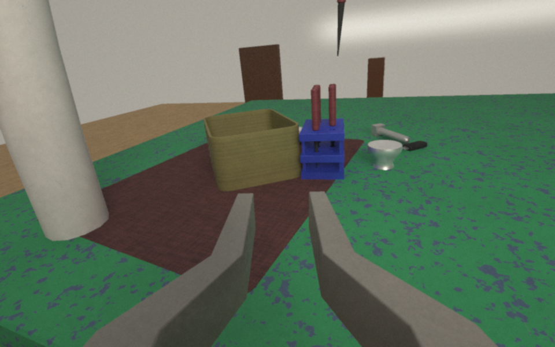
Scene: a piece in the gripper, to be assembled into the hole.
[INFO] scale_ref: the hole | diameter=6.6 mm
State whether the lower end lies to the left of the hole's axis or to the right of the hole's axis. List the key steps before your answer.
Lower end at (337, 56), hole at (332, 129)
Gap along the axis ≈ 71.5 mm
Pushed straight in, it lands at (337, 130)
Its miss has a component of 5.6 px to the right
Scale that way ≈ 0.98 px/mm
Offset = 5.6 / 0.98 = 5.7 mm
Answer: right
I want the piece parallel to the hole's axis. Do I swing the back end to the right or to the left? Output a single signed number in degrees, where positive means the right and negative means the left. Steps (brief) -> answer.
Lower end at (337, 56)
30 mm back along its center line: (340, 19)
If it were straight, that would be at (337, 20)
The difference has a component of 2.4 px to the right
At about 1.15 px/mm, that's 2.4 / 1.15 = 2.1 mm
Its back end leans asin(2.1 / 30) = 4° that way, so its lower end points to the left
Answer: -4
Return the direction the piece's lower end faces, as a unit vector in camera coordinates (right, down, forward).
[0.03, 0.88, 0.47]
